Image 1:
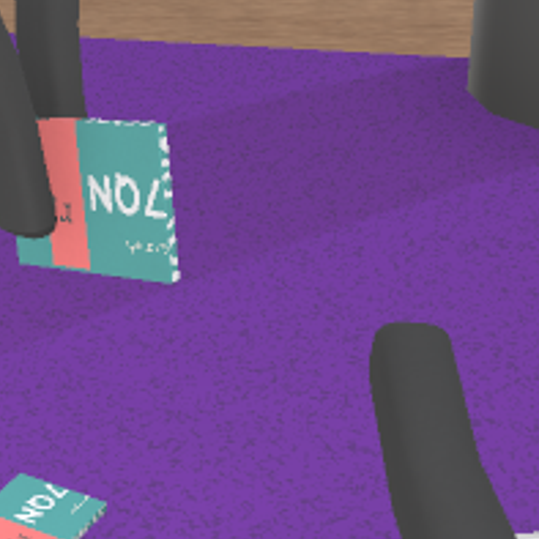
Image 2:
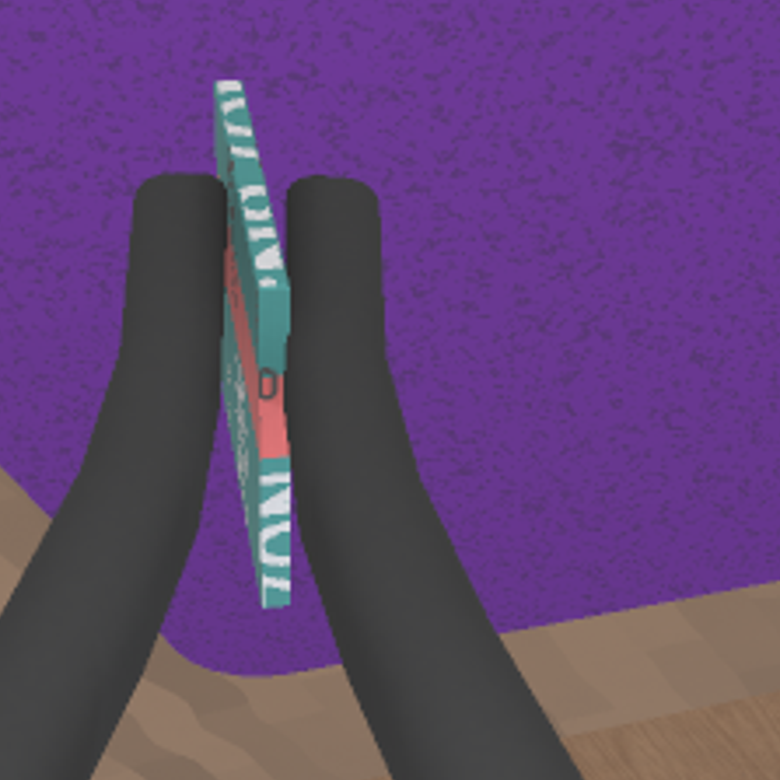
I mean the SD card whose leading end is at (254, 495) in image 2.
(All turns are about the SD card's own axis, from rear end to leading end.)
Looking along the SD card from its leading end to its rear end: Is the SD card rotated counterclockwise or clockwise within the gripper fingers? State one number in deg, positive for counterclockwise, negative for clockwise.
-8.7
